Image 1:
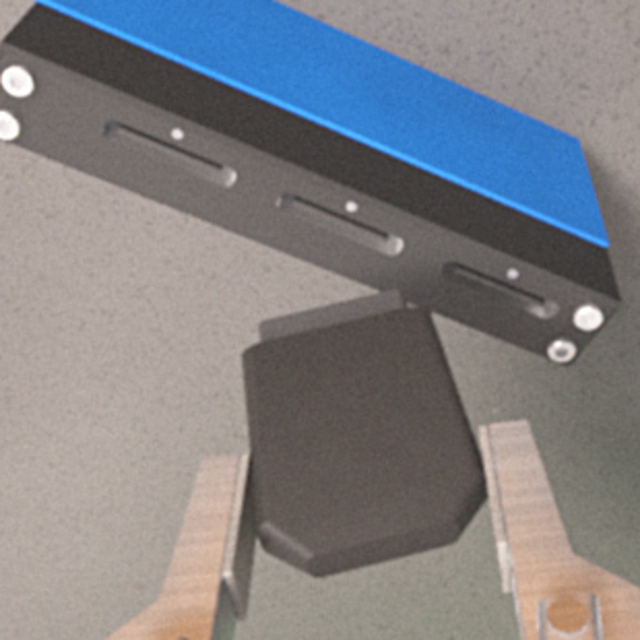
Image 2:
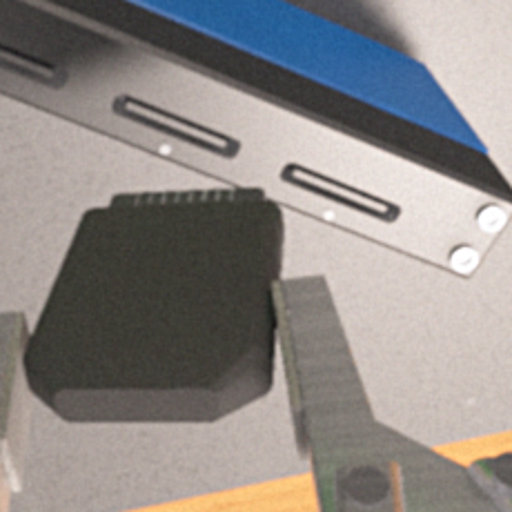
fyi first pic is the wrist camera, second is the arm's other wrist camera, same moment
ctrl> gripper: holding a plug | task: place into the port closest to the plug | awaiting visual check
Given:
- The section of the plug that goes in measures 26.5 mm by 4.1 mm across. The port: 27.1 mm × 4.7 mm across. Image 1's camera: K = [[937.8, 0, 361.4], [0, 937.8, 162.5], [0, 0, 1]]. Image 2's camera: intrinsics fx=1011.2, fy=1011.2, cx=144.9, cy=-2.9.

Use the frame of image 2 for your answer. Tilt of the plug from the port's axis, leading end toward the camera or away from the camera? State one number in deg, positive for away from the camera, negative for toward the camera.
2

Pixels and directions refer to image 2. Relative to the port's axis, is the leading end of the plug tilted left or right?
right

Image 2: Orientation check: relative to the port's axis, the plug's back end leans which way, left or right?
left

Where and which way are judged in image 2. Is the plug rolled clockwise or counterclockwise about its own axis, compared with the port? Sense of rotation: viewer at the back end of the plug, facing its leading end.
counterclockwise

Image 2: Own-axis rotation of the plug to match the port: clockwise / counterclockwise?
clockwise
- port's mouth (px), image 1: (340, 224)
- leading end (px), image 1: (331, 311)
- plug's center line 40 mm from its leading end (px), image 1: (372, 497)
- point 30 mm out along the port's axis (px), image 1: (329, 325)
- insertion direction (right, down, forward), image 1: [0.05, -0.53, 0.84]
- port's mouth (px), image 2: (176, 126)
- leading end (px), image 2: (187, 199)
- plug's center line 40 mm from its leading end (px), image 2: (147, 359)
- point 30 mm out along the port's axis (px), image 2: (190, 212)
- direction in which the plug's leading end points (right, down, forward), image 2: [0.17, -0.34, 0.92]
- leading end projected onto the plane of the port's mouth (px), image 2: (175, 126)
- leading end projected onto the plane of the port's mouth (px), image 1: (341, 224)
